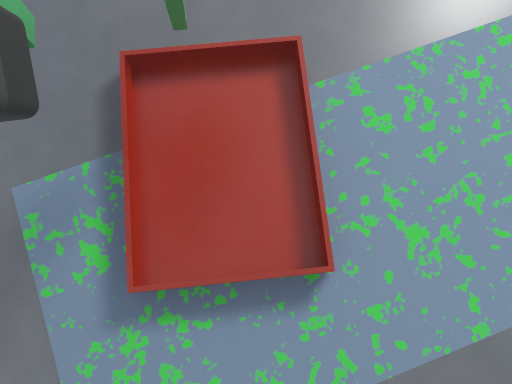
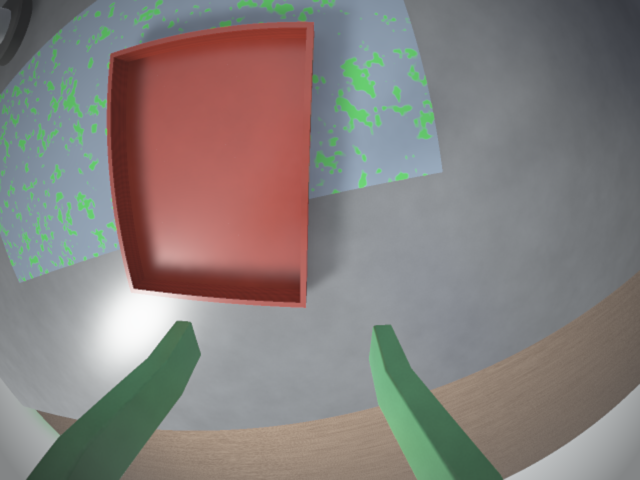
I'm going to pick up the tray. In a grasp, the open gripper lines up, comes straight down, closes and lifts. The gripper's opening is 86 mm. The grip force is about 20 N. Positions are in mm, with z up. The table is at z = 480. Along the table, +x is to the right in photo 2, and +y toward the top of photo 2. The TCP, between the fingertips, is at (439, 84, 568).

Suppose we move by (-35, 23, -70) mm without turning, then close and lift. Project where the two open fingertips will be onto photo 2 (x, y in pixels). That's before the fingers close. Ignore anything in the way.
(183, 246) and (303, 245)

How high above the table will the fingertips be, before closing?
18 mm

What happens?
A finger hits the tray on the way in.
